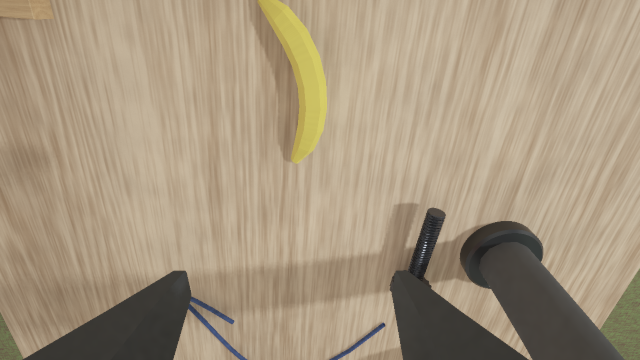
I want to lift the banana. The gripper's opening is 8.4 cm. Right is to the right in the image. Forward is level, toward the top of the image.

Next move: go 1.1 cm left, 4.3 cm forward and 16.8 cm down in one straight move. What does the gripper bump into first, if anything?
Nothing
